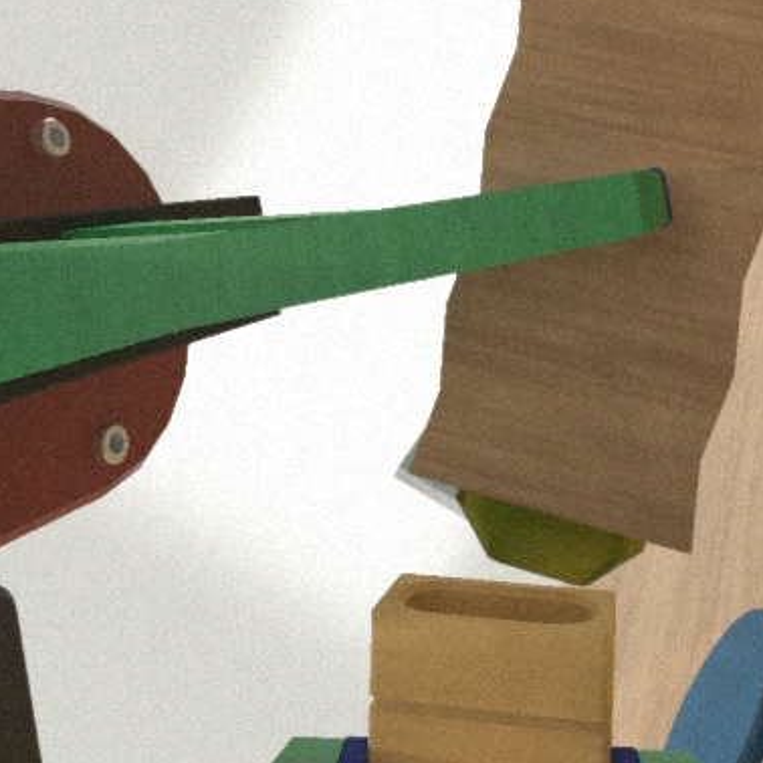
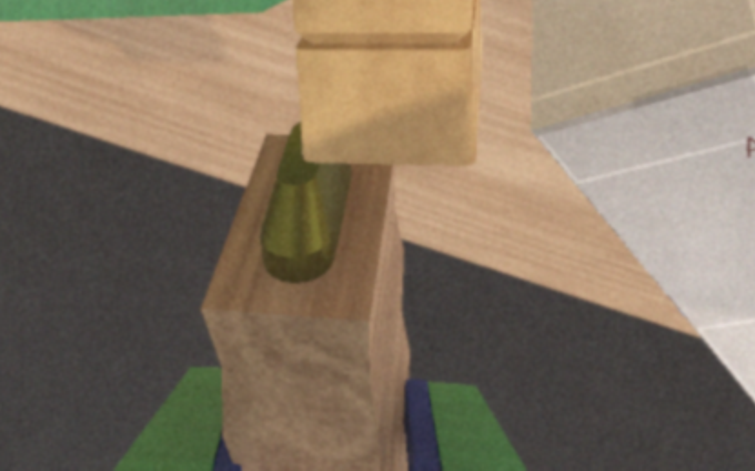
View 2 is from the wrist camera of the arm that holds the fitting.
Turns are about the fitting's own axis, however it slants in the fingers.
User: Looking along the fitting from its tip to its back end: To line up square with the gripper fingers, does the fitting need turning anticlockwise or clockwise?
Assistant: Anticlockwise
